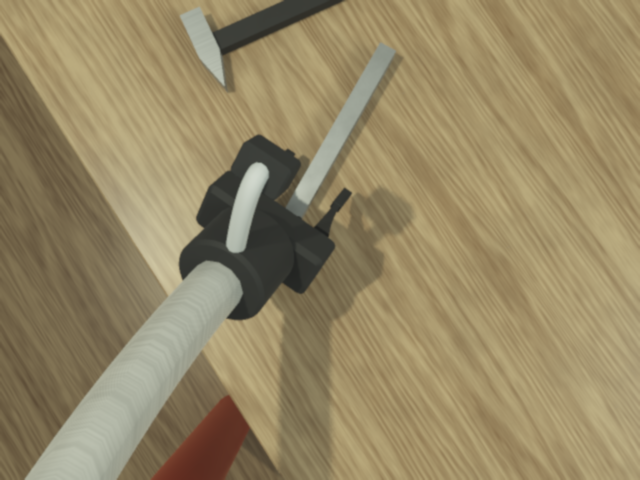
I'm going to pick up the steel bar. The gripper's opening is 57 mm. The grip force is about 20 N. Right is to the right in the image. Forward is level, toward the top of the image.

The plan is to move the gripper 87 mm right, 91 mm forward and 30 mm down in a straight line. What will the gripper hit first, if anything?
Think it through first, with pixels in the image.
Path of the gripper's tip: [318, 173] to [403, 91]
Height above the table: 30 mm to 0 mm
After 68 mm, a finger hits the steel bar at [342, 110].
Answer: The steel bar
